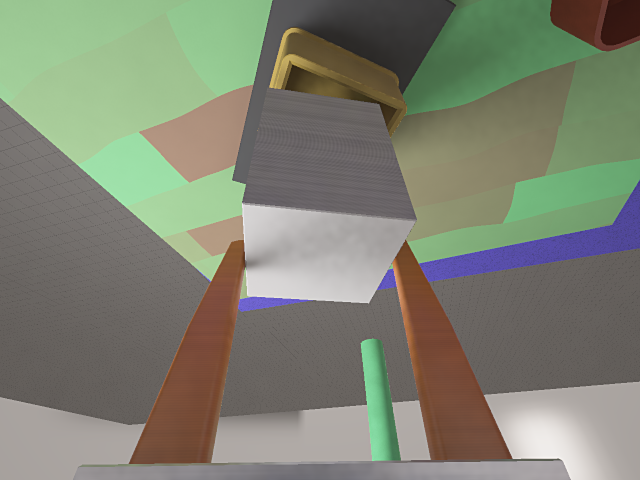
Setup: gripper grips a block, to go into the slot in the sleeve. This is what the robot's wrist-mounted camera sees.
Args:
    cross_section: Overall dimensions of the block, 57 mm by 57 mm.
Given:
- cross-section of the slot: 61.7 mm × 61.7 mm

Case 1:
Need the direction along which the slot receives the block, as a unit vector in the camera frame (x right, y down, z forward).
[-0.02, -0.76, 0.65]
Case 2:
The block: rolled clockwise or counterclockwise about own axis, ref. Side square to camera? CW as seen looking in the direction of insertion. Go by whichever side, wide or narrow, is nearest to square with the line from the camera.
Clockwise
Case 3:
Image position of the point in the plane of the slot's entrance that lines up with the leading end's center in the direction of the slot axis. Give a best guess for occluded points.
[316, 137]
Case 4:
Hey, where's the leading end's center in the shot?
[316, 145]
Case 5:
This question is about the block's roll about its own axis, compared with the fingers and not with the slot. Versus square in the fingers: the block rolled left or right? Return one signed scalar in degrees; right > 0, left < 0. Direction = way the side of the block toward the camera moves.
+9
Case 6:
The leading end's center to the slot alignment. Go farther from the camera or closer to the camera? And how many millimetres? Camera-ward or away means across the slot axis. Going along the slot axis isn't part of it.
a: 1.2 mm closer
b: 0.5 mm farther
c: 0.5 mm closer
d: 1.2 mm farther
d
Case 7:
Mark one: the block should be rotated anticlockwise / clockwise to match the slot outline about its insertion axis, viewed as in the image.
clockwise
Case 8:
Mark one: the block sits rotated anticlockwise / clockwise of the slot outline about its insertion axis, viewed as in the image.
anticlockwise
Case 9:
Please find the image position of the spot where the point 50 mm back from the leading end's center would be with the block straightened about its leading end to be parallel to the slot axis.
[317, 204]
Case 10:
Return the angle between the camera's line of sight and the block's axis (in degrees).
32 degrees
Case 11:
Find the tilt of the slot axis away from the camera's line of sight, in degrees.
31 degrees
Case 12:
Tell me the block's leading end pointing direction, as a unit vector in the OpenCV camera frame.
[-0.02, -0.76, 0.65]
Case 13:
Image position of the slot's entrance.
[325, 139]
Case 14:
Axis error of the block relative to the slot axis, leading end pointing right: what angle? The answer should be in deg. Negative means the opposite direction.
0
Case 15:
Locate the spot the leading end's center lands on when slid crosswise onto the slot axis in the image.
[325, 146]
